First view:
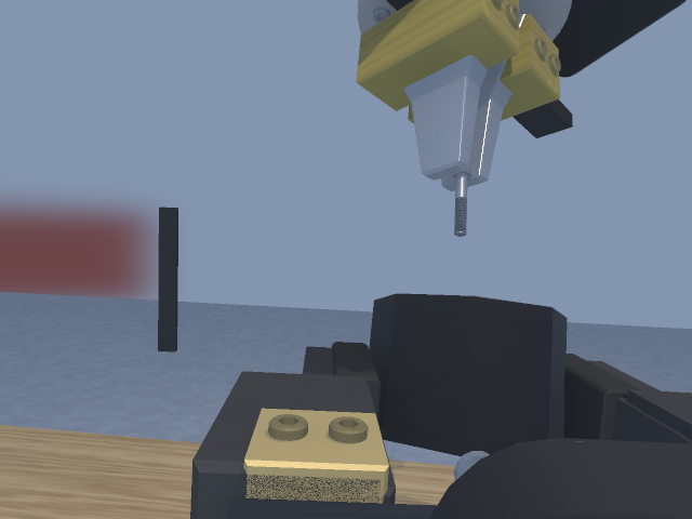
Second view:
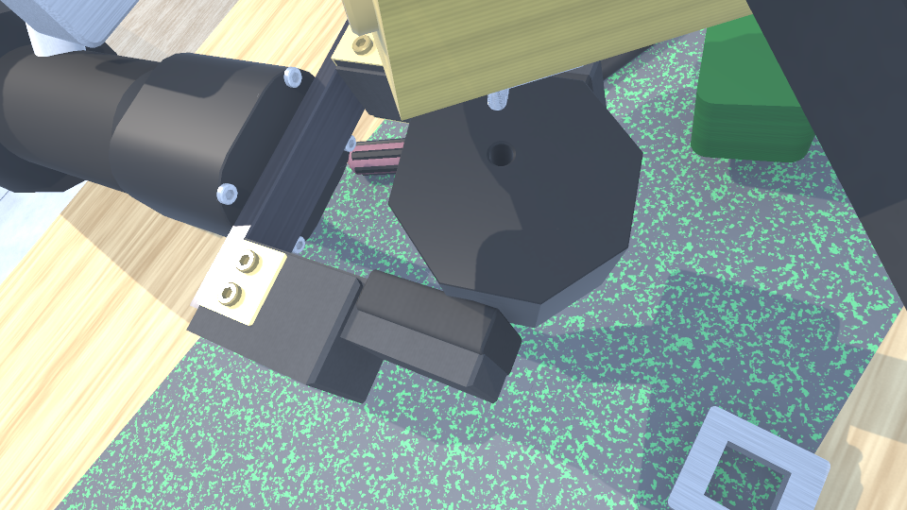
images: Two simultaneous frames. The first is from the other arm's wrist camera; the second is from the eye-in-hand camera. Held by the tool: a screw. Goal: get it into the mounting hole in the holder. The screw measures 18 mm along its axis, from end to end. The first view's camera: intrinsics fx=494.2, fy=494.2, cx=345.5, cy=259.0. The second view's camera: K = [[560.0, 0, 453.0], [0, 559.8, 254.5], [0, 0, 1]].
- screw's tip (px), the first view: x=460, y=234
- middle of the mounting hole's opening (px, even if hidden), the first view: x=456, y=304
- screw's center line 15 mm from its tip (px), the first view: x=461, y=179
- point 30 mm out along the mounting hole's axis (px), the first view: x=465, y=185
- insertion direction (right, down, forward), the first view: [-0.11, 0.98, -0.18]
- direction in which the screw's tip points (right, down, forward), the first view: [-0.09, 0.95, -0.29]
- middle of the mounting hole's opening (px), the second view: x=501, y=154
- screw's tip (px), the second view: x=497, y=102
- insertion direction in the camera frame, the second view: [0.11, 0.25, 0.96]
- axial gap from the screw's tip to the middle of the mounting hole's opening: 17.2 mm
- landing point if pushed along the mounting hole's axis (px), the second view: x=500, y=151
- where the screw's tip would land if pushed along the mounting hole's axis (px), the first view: x=455, y=304
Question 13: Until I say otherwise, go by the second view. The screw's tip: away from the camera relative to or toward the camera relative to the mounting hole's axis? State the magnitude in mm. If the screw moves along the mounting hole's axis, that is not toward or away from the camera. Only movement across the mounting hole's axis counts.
away, 0.6 mm
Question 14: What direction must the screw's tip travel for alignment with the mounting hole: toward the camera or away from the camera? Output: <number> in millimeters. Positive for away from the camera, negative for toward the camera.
-0.6
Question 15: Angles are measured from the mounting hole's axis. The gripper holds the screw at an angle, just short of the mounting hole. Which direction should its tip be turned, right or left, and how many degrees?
Right, 6 degrees
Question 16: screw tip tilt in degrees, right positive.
-6
